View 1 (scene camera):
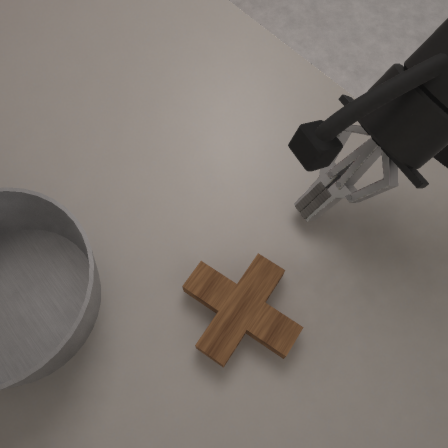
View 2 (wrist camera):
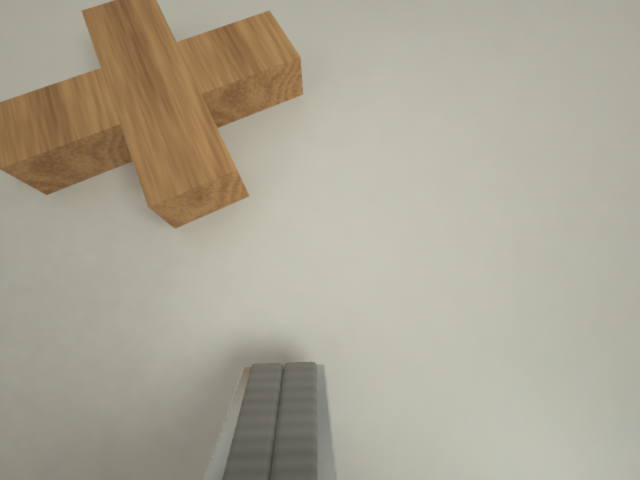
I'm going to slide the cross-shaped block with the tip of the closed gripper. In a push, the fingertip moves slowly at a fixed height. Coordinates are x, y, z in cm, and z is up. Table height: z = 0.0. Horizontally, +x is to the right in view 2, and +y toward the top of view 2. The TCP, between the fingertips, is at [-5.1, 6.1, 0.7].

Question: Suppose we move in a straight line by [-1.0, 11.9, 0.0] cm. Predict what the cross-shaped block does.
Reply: It slides, and turns counterclockwise by about 20° (seen from above).
